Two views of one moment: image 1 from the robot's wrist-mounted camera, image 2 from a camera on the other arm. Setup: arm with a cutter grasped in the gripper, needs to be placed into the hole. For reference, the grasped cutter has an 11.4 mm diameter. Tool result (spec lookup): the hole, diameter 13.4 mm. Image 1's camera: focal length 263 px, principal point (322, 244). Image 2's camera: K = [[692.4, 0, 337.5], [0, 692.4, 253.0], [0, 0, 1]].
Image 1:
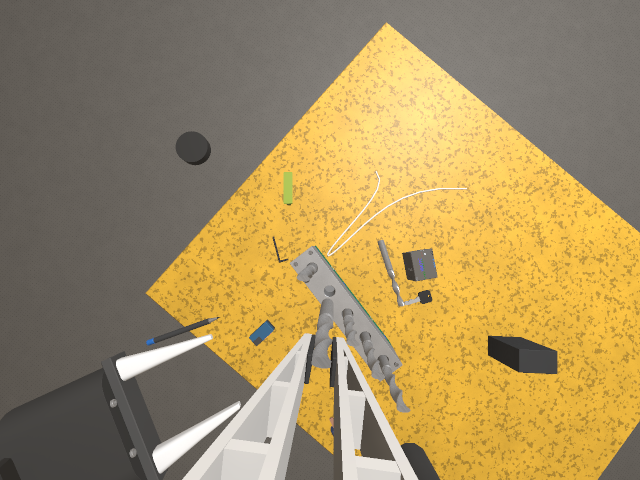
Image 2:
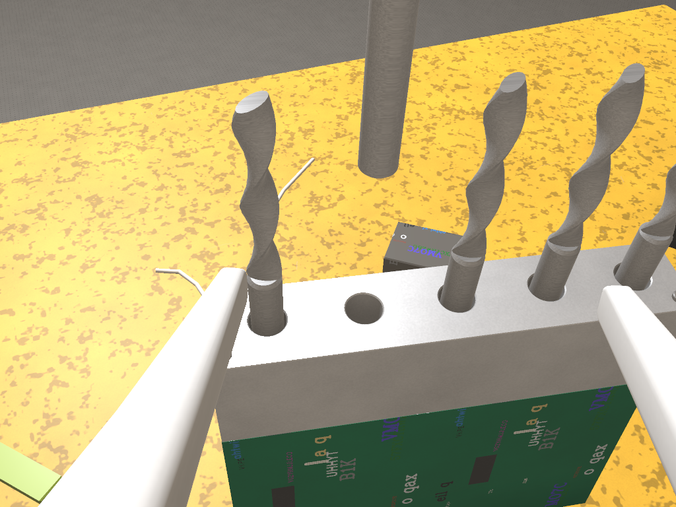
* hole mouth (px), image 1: (329, 291)
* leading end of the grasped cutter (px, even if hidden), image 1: (327, 304)
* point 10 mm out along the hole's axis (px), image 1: (329, 292)
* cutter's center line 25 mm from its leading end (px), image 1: (326, 311)
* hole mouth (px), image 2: (364, 308)
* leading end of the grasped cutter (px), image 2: (377, 167)
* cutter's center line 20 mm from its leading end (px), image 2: (383, 109)
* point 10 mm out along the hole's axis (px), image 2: (365, 290)
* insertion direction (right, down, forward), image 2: [-0.03, 0.67, 0.74]
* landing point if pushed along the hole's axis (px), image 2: (363, 310)
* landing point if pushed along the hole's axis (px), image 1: (328, 291)

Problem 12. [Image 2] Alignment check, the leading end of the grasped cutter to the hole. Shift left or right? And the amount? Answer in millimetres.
0.2 mm right

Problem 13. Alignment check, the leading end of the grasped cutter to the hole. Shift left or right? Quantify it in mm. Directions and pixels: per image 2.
0.2 mm right

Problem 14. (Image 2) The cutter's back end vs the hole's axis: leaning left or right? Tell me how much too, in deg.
0.0°

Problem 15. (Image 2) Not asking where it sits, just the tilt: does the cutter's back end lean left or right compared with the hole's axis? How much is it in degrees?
0.0°
